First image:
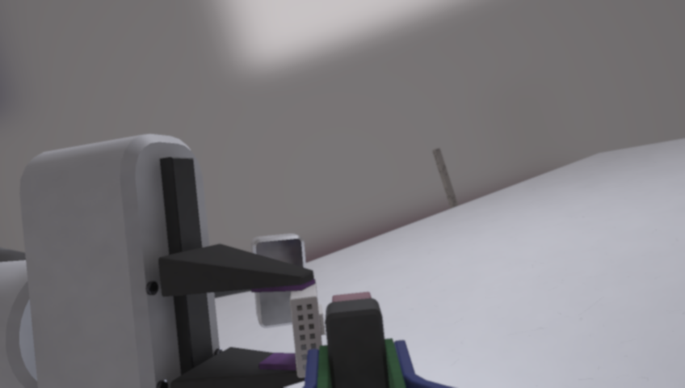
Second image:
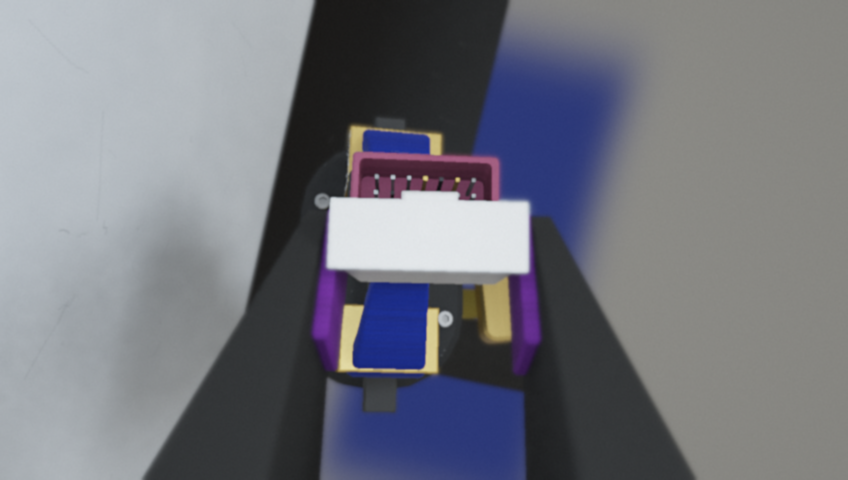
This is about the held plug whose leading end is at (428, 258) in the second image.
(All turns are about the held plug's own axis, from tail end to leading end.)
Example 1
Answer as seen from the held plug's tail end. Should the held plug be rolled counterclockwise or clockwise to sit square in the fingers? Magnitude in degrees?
0 degrees
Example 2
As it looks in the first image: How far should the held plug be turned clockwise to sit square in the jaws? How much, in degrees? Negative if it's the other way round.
0
